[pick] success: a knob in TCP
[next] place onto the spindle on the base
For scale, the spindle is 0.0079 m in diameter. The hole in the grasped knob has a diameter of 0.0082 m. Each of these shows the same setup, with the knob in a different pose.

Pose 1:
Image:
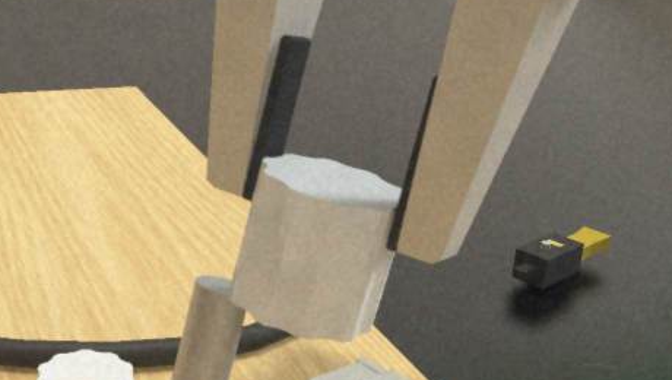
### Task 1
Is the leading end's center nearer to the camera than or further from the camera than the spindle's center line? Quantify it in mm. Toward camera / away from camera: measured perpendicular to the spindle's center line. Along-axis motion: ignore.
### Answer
5 mm nearer
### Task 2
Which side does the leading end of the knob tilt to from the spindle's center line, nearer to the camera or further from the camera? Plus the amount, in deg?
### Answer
6 deg further

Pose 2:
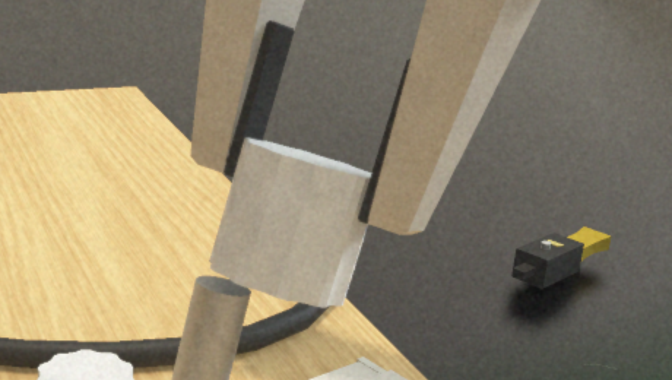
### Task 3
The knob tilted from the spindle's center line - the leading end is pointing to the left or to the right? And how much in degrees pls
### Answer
2 deg left
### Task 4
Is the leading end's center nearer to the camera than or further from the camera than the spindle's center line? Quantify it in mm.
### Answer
1 mm further
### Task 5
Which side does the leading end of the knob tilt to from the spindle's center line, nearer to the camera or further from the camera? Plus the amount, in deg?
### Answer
5 deg nearer

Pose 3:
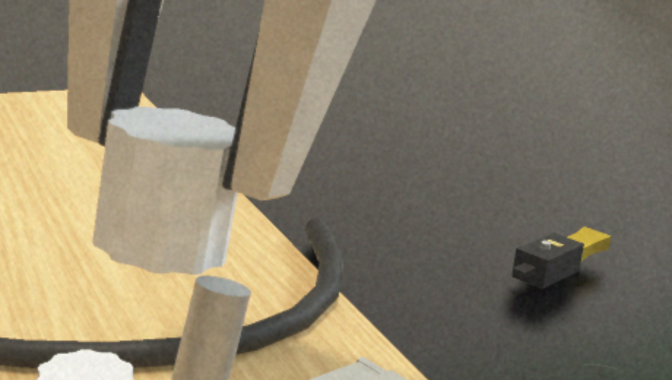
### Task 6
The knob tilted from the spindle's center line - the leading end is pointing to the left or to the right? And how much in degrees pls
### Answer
4 deg right
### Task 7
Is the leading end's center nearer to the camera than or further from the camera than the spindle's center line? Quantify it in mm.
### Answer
7 mm further
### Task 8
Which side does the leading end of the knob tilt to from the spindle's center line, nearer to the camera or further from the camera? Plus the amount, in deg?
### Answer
7 deg further

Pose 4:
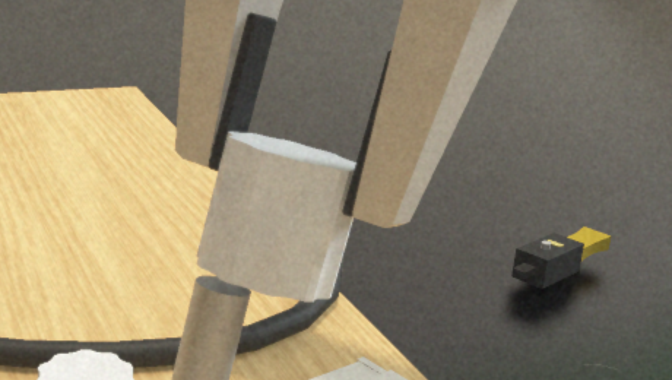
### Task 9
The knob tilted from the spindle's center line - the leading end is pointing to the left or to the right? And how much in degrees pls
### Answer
1 deg left
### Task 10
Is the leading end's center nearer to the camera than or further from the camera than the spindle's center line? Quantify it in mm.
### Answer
1 mm further
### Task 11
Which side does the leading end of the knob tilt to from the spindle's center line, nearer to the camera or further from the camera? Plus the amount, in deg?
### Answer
2 deg nearer

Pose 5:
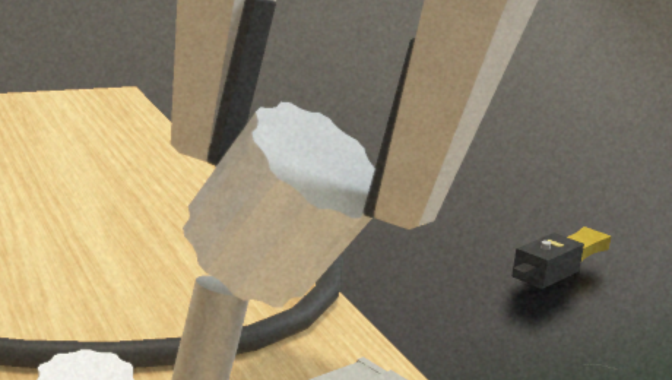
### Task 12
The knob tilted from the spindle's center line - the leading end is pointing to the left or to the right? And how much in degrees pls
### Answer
19 deg left
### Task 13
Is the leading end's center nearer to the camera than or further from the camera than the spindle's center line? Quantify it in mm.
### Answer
3 mm nearer
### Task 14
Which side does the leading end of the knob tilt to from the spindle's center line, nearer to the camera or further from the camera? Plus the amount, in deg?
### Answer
25 deg further

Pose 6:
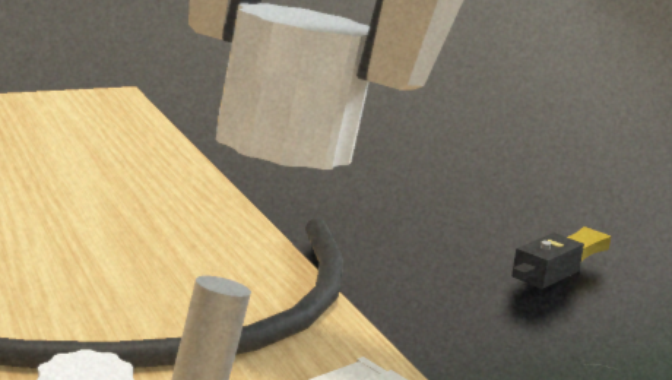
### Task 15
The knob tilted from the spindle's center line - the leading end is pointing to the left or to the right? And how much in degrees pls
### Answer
3 deg right
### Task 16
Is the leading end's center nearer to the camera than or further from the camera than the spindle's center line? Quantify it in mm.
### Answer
7 mm further
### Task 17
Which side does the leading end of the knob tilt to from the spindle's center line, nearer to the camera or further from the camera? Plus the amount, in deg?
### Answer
6 deg further

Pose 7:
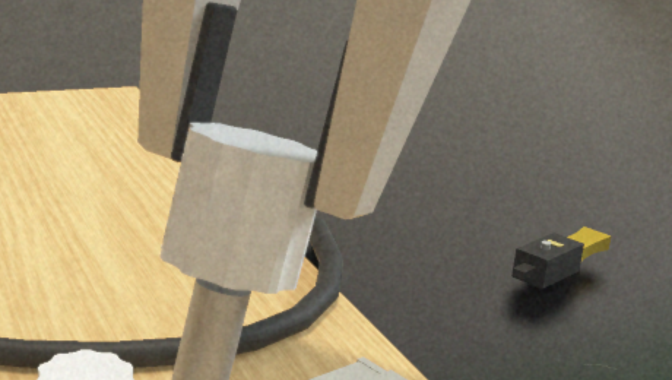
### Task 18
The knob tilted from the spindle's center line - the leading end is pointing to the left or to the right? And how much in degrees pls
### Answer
0 deg
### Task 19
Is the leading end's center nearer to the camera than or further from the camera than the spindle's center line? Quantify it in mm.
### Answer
0 mm
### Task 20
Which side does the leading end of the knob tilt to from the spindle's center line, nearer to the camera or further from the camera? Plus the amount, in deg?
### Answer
0 deg

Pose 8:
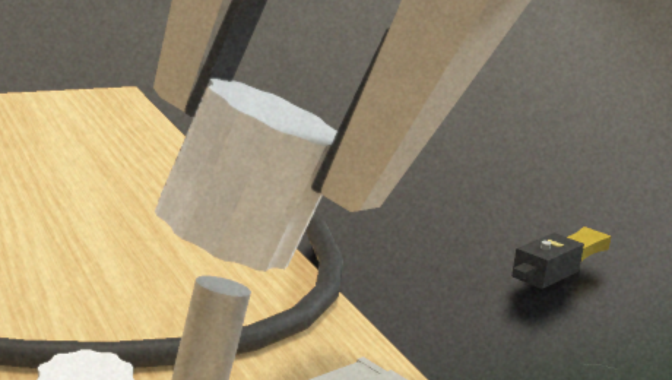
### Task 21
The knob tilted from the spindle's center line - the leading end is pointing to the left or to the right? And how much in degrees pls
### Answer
10 deg left
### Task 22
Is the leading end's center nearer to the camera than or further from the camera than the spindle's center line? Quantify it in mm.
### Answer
4 mm nearer
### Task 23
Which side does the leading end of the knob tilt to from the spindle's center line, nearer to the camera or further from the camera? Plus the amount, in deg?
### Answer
5 deg further
